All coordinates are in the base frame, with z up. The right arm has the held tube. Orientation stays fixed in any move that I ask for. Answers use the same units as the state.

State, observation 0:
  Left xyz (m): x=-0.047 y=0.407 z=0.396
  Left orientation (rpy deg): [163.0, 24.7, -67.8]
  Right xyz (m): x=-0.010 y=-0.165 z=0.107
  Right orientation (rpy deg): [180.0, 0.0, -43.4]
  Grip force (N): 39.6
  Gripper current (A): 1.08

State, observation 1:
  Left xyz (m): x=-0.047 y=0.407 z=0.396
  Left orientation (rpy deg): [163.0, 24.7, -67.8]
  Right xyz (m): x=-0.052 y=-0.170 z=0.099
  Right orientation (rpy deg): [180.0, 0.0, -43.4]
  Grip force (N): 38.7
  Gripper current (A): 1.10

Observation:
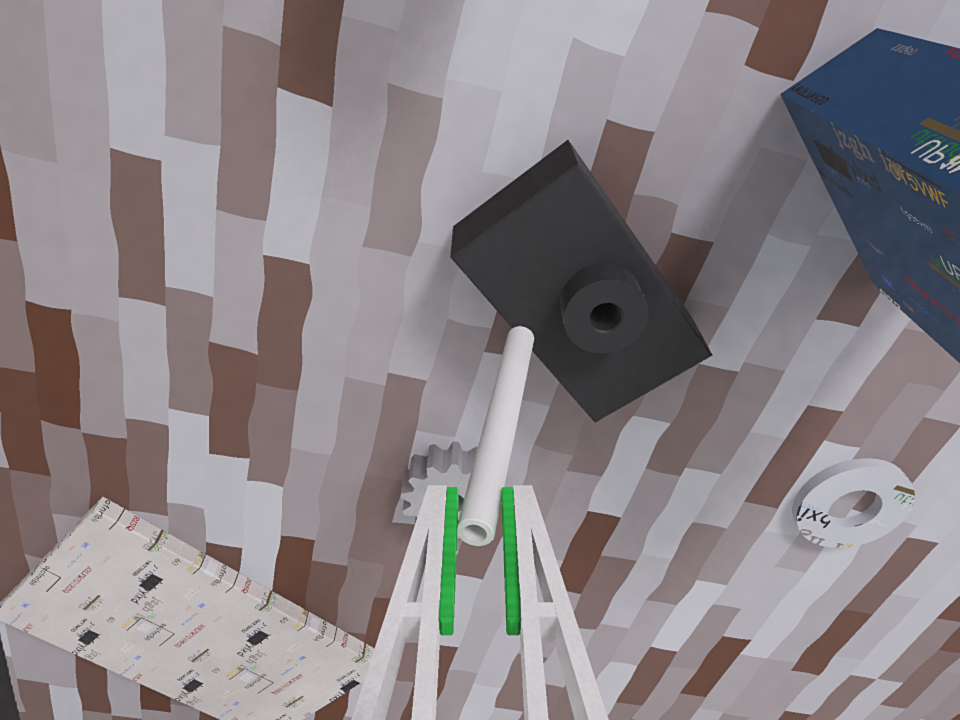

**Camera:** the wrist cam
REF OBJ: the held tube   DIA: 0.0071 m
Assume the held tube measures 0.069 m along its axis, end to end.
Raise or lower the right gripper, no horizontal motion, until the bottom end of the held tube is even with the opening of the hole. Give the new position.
x=-0.052 y=-0.170 z=0.093
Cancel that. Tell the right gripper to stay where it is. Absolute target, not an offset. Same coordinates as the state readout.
x=-0.052 y=-0.170 z=0.099
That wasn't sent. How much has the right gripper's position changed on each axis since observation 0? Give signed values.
x=-0.042 y=-0.005 z=-0.008
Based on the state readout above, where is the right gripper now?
x=-0.052 y=-0.170 z=0.099
